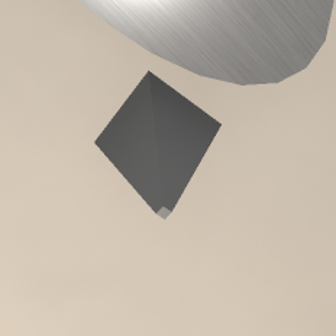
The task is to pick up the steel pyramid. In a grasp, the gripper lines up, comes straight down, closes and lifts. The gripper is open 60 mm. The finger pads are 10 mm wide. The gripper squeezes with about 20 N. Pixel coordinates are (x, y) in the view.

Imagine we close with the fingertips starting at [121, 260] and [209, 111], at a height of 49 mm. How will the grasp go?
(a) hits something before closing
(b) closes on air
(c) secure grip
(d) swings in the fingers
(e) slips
c
